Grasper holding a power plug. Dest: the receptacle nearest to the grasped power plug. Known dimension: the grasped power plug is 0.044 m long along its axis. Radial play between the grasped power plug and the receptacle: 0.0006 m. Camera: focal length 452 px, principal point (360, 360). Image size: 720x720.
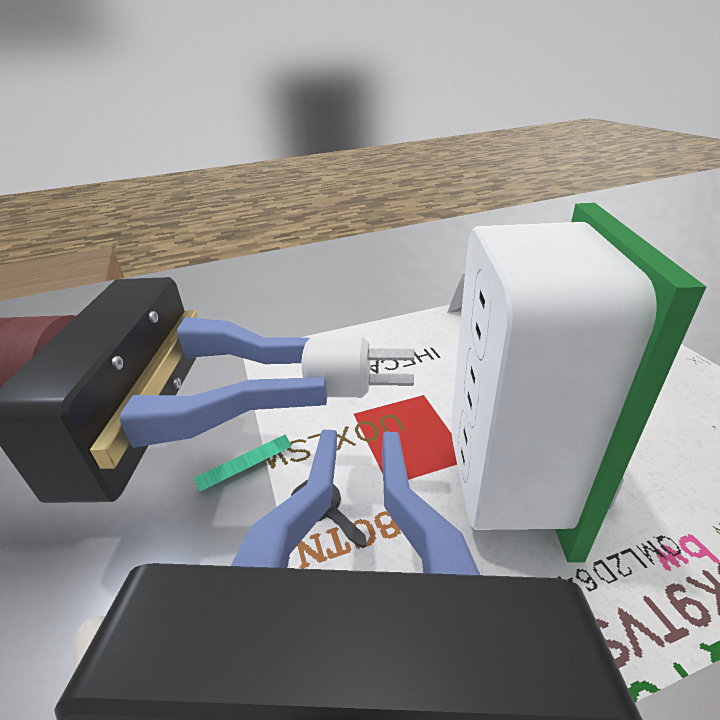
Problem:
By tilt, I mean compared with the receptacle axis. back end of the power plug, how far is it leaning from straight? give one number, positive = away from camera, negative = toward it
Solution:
+3°

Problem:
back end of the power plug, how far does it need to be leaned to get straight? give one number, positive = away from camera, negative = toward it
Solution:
-3°

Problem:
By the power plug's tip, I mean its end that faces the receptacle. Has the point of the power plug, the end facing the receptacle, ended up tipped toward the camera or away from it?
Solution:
Toward the camera

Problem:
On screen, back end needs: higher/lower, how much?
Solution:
Lower, 2°

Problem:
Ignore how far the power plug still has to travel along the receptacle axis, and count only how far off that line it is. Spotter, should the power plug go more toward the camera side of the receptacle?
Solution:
Yes

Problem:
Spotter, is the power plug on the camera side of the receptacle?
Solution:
No

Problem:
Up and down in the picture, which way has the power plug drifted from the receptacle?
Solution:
Up

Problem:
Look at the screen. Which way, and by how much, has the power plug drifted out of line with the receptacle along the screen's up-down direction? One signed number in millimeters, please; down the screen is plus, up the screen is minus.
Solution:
-8.8 mm

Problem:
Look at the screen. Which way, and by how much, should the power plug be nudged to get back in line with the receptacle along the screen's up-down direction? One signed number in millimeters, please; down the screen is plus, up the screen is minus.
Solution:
+8.8 mm
